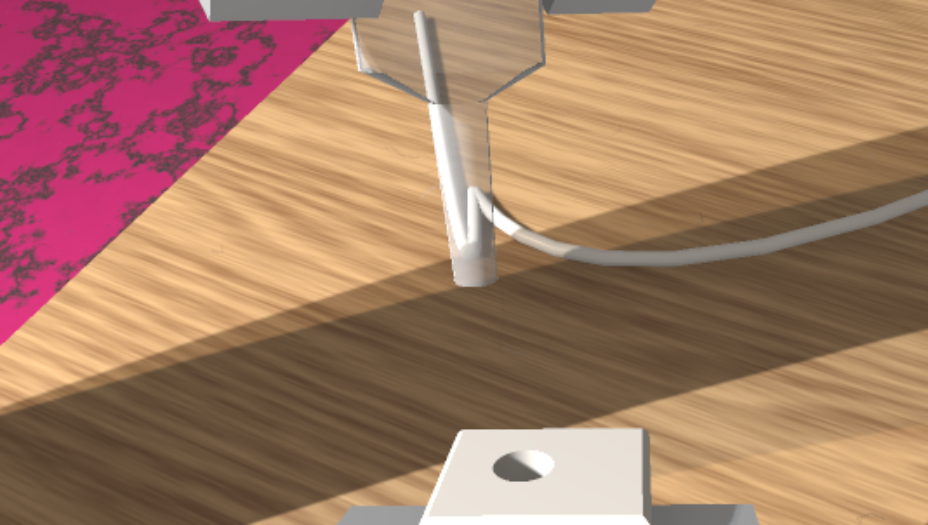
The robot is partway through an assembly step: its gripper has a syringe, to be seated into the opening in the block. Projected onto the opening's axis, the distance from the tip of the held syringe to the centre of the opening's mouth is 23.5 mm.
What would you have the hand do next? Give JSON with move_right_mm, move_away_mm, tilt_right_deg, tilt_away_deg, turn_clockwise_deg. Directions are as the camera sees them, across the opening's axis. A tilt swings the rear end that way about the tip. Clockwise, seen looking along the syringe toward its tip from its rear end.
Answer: {"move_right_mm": 3.3, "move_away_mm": 1.3, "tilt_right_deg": 0, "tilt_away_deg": 0, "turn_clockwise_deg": 0}
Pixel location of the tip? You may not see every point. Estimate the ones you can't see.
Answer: (476, 280)
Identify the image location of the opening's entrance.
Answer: (523, 465)
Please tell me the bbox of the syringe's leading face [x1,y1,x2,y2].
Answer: [454, 274, 497, 287]
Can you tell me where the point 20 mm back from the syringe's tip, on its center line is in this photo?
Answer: (454, 72)
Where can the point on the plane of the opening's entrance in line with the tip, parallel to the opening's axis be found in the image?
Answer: (496, 474)
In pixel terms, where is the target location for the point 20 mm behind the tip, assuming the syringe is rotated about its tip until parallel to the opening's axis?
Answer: (455, 72)
